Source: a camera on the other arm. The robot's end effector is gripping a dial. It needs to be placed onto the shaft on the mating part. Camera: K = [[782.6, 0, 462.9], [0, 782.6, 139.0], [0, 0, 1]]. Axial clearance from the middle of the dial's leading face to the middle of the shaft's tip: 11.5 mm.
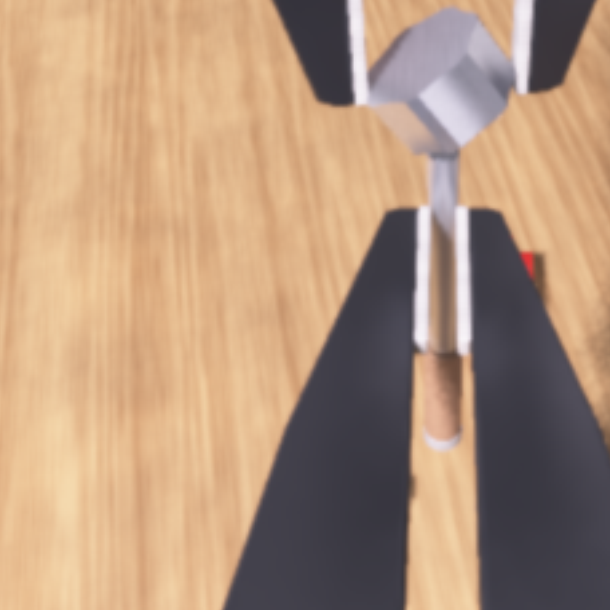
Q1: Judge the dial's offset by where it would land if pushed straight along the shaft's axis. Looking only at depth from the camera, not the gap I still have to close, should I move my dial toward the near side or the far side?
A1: Toward the far side.
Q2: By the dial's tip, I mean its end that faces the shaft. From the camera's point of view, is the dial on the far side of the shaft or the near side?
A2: The near side
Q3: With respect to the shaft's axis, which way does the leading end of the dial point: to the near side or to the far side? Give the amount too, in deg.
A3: 6.2 degrees to the far side
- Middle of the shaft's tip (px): (443, 150)
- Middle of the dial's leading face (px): (460, 106)
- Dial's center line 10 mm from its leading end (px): (430, 69)
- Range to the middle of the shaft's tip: 15.6 cm
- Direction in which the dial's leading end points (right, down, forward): [0.54, 0.65, 0.54]
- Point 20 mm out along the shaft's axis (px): (443, 61)
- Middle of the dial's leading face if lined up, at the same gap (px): (443, 100)
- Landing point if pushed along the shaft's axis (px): (459, 156)
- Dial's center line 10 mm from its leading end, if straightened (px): (460, 58)
